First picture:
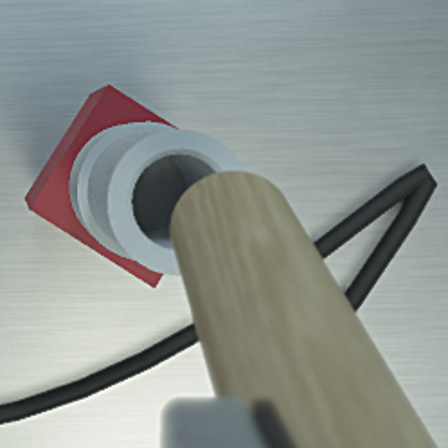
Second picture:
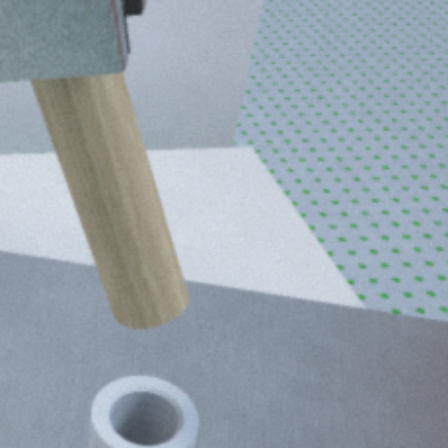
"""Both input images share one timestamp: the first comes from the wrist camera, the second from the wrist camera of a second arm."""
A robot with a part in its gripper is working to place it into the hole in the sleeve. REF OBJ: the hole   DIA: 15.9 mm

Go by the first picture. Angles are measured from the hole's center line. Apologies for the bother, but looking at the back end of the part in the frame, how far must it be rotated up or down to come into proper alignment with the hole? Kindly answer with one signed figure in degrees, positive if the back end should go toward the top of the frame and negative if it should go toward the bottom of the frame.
+18.8°

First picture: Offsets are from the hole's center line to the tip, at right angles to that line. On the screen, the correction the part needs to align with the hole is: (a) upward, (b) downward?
(a) upward

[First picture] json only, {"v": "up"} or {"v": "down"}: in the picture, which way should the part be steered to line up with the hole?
{"v": "up"}

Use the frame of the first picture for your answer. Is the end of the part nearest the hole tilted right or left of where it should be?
right

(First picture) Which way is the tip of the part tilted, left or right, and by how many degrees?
Right, 3.0 degrees

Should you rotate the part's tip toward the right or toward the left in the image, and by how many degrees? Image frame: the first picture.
Toward the left, 3.0°
